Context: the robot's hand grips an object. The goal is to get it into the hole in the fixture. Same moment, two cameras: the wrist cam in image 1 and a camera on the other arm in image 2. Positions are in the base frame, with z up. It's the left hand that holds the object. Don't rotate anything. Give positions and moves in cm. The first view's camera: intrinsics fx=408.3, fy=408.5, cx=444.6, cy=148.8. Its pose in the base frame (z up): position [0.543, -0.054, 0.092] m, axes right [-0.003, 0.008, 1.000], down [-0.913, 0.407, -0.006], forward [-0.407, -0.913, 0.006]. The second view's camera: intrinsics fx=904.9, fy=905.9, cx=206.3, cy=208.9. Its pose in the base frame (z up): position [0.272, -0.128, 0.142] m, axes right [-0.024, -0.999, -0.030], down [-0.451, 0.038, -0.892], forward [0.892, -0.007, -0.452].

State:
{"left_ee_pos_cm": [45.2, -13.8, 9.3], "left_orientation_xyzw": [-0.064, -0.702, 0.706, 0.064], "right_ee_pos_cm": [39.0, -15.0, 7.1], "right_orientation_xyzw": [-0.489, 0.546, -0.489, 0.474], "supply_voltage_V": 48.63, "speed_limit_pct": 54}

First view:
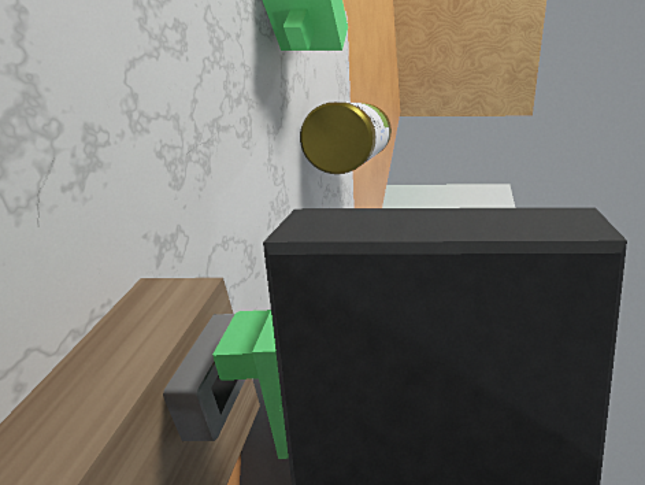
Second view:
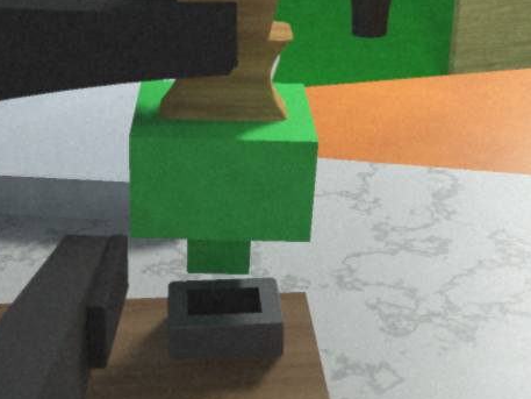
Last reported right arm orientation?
[-0.489, 0.546, -0.489, 0.474]
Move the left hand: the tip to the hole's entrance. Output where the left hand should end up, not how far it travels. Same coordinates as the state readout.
[44.0, -13.9, 9.1]
